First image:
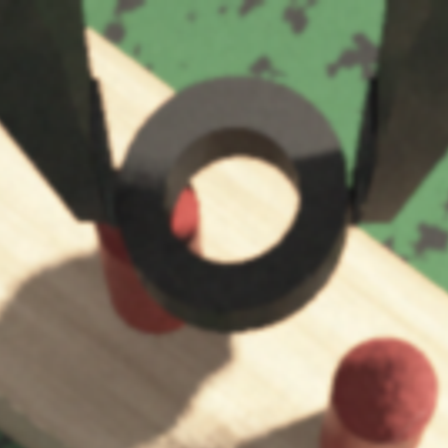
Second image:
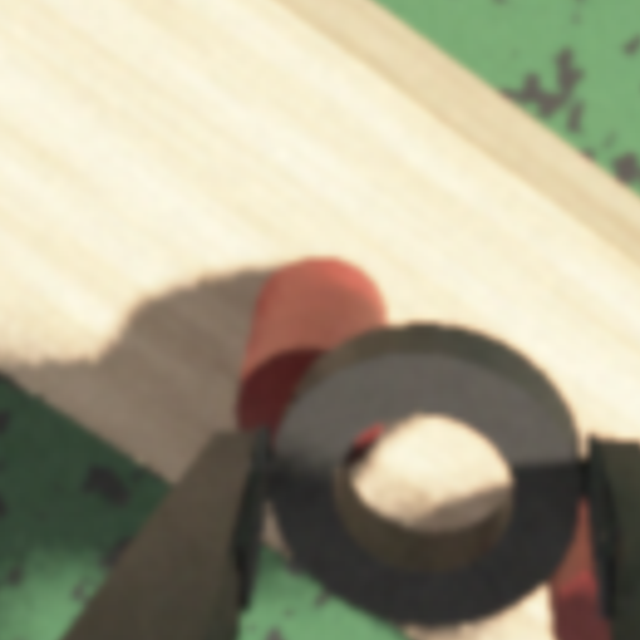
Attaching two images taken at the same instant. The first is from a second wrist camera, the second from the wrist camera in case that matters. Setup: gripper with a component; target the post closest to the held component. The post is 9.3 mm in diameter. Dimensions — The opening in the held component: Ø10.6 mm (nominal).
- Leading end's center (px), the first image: [237, 222]
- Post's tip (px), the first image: [146, 212]
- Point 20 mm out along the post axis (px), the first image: [126, 72]
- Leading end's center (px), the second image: [431, 456]
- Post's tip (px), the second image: [308, 414]
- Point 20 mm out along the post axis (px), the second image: [285, 588]
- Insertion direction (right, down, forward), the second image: [0.05, -0.43, 0.90]
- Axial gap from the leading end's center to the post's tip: 1.9 mm
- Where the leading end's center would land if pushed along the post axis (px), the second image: [431, 441]
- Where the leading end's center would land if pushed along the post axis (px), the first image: [237, 233]

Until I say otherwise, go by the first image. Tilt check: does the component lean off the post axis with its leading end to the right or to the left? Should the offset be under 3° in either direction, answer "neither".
Right

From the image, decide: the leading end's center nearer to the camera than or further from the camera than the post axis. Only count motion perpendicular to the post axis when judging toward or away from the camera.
Nearer

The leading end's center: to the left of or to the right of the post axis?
Right

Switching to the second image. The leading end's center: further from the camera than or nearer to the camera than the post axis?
Further

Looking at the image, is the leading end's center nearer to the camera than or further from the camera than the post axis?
Further
